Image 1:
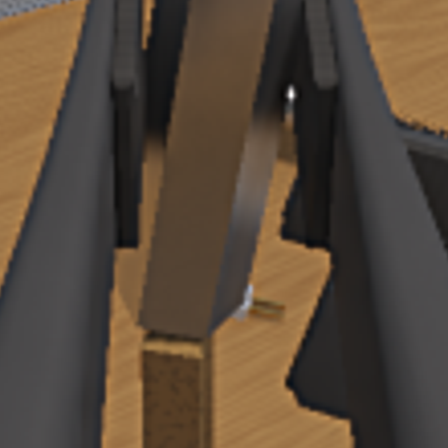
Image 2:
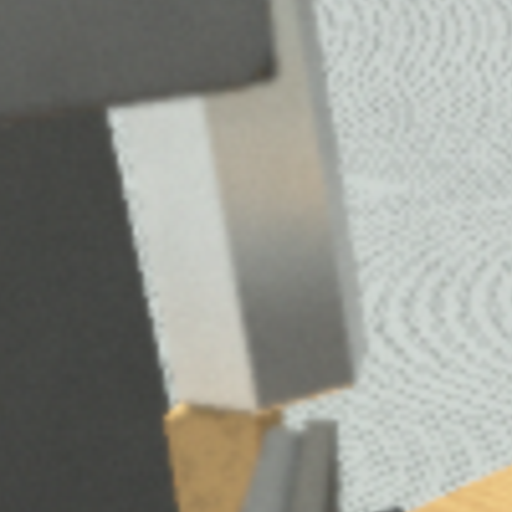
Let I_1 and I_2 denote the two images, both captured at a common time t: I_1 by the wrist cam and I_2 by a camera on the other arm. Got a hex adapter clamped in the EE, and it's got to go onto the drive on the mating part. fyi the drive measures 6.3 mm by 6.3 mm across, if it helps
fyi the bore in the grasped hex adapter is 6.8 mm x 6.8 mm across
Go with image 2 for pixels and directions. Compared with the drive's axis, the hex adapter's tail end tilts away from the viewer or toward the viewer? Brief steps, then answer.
If it were straight, the hex adapter would be seen about 78° from end-on
It's seen about 70° from end-on
Its tail end leans 78 - 70 = 8° toward the viewer, so its leading end points away from the viewer
Final answer: toward
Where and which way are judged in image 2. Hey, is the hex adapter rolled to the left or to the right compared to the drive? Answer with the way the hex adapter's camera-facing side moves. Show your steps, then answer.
Across its leading end, its midline runs from (189, 385) to (363, 369)
Matched to the drive, that would run from (191, 382) to (361, 372)
So it's rolled about 6° to the right
Final answer: right
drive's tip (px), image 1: (178, 327)
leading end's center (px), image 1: (177, 293)
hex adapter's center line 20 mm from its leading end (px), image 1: (205, 138)
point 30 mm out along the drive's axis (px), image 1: (176, 78)
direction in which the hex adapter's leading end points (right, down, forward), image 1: [-0.14, 0.84, 0.52]
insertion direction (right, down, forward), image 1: [0.00, 0.86, 0.51]
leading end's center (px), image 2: (275, 377)
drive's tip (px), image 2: (223, 399)
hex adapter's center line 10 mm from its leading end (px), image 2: (250, 234)
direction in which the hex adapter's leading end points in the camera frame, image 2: [0.12, 0.92, 0.38]
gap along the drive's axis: 1.1 mm
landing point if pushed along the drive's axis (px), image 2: (277, 393)
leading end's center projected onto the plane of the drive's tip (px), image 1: (177, 300)
